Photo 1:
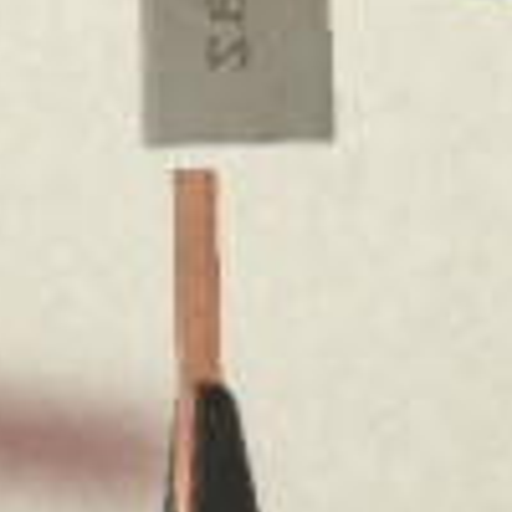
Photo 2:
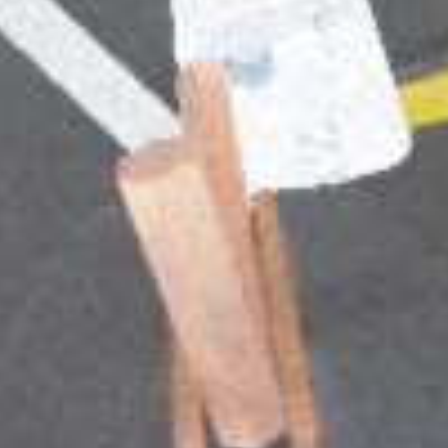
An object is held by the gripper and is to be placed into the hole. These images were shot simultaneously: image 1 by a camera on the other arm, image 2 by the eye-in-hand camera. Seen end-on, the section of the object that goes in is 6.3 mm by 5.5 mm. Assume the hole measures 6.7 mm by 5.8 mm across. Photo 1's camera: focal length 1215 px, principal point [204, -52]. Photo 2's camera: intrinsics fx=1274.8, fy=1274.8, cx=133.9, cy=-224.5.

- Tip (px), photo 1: [194, 169]
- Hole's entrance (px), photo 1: [201, 148]
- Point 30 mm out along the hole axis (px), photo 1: [207, 376]
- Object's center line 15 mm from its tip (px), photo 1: [196, 278]
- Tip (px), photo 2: [203, 78]
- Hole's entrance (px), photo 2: [250, 65]
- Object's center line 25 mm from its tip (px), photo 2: [216, 186]
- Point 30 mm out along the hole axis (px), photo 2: [275, 196]
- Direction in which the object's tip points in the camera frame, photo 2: [0.00, -0.18, 0.98]
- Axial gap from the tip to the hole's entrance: 2.8 mm
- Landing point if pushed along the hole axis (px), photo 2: [202, 68]
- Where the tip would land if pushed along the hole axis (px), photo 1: [194, 148]
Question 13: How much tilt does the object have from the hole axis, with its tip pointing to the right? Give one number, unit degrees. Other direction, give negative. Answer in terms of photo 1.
0.4
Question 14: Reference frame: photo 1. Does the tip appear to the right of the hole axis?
No
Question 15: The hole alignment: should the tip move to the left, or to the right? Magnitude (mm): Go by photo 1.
1.1 mm right
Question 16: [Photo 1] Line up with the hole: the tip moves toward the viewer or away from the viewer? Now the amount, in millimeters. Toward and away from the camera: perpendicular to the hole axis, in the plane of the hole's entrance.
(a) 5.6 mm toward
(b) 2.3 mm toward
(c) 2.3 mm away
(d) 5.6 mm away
a
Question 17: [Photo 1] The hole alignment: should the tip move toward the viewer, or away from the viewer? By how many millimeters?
5.6 mm toward
